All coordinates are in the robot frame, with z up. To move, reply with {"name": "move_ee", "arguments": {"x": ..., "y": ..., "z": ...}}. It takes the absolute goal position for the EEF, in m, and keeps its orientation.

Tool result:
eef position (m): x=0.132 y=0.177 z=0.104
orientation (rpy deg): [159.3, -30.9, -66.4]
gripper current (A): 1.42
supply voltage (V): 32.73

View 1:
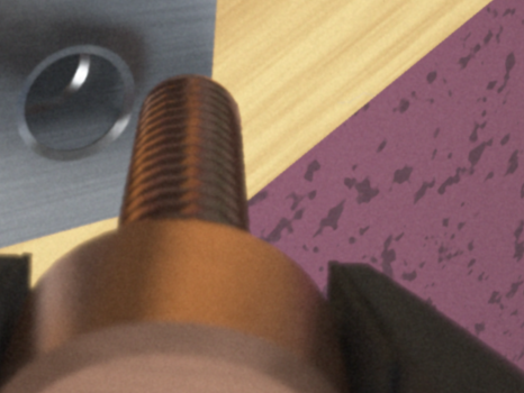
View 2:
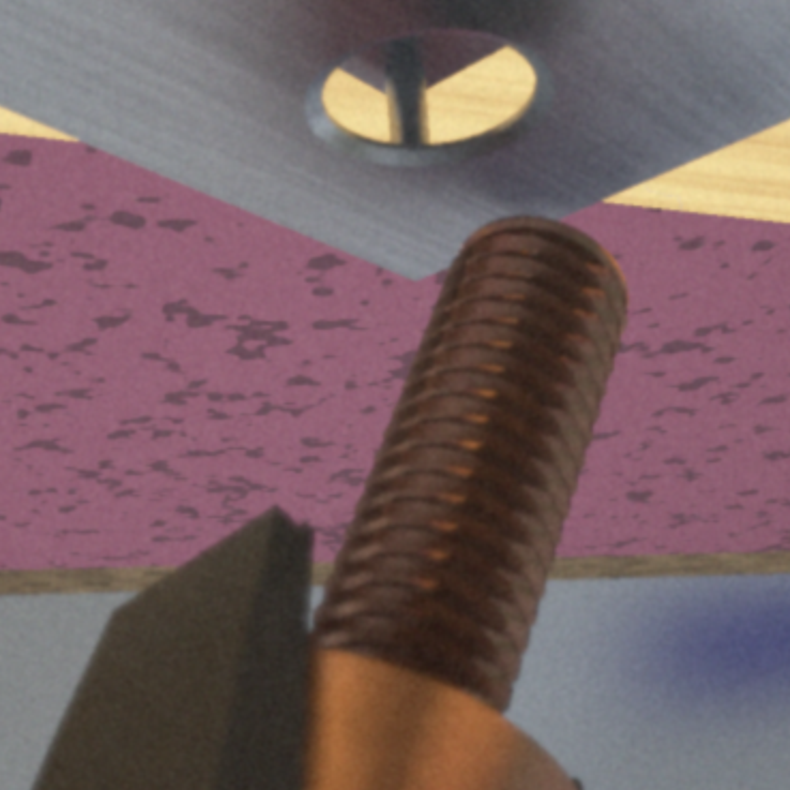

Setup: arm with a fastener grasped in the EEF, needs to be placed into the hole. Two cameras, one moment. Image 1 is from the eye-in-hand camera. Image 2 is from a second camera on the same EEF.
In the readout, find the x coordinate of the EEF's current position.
0.132
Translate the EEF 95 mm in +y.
{"name": "move_ee", "arguments": {"x": 0.132, "y": 0.272, "z": 0.104}}
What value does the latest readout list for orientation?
[159.3, -30.9, -66.4]
